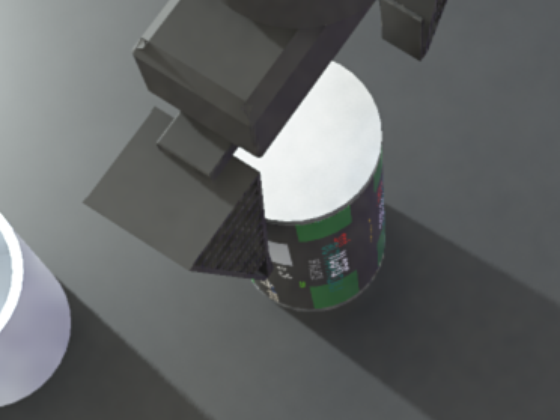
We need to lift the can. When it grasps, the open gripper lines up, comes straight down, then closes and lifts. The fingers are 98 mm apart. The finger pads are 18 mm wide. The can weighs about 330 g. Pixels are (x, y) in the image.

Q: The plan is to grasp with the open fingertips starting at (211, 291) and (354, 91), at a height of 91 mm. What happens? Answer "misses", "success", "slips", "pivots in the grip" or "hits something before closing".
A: success
